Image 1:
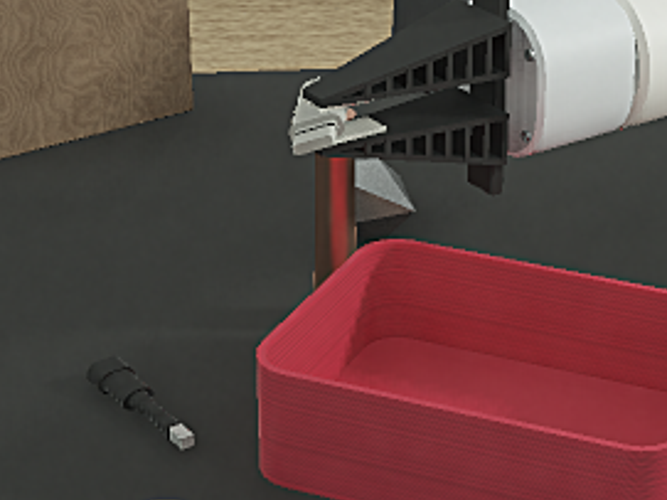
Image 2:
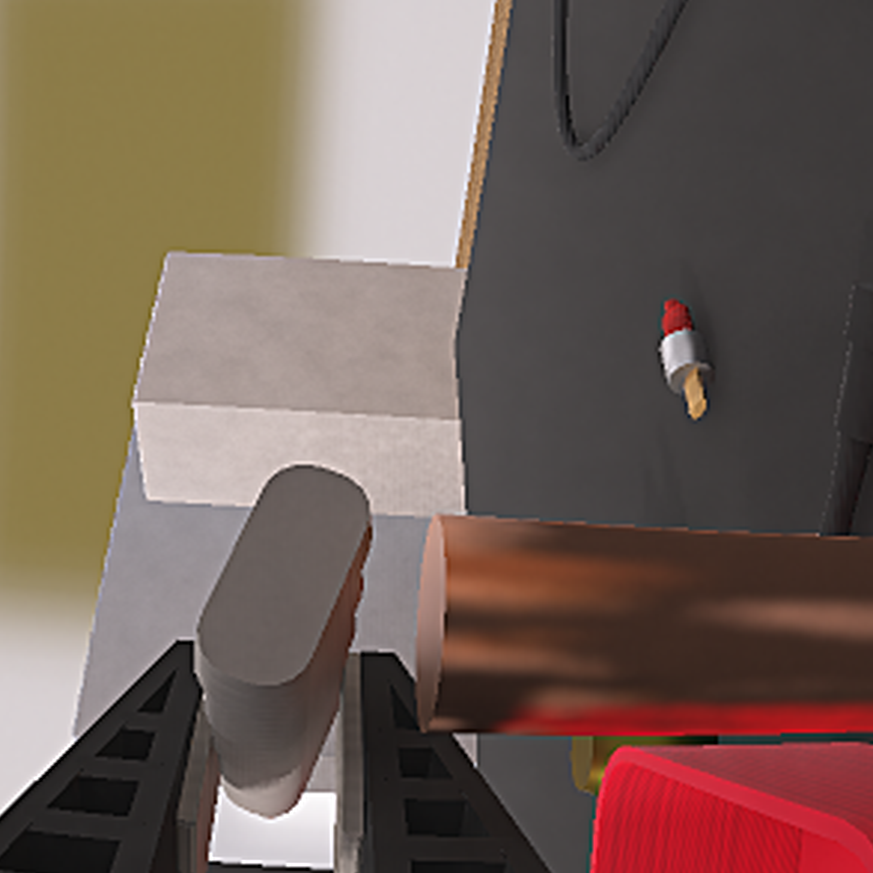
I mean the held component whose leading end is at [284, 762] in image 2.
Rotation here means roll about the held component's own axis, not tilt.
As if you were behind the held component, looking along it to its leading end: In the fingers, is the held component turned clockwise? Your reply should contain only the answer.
Yes
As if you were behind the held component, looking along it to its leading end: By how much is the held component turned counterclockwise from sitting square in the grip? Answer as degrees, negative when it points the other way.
-19
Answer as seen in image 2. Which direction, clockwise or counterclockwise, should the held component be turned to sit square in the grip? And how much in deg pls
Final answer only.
19° counterclockwise
